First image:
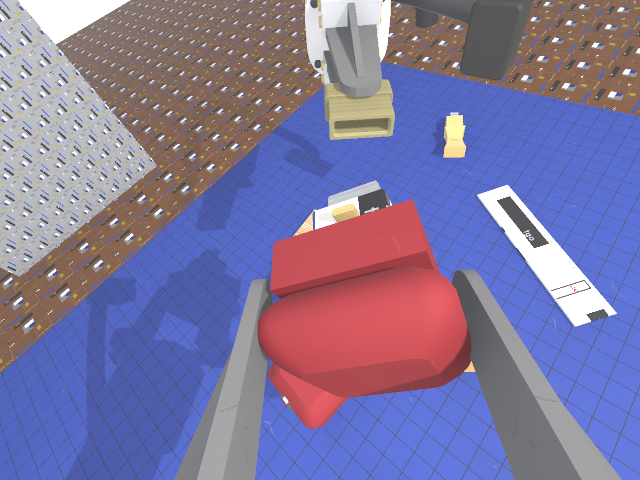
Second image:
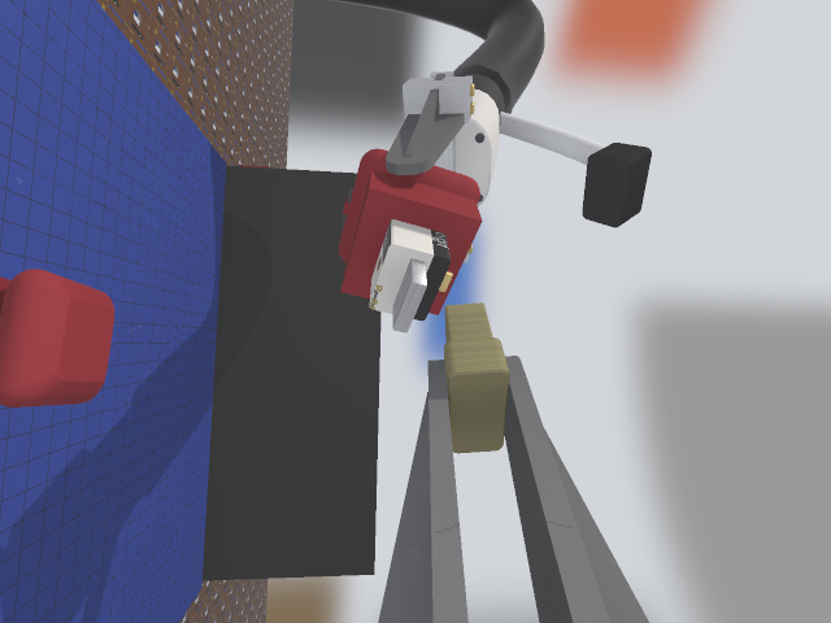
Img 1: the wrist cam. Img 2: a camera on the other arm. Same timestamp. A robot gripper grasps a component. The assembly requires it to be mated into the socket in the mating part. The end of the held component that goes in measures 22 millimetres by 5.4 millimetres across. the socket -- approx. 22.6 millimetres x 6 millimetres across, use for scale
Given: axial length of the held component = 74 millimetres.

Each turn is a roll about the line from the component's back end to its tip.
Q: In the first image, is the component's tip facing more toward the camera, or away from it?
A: away
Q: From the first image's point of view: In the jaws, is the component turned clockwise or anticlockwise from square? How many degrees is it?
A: 22° anticlockwise
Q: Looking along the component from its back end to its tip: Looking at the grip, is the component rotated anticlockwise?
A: yes
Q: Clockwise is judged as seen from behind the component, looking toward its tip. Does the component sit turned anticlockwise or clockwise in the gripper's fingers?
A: anticlockwise
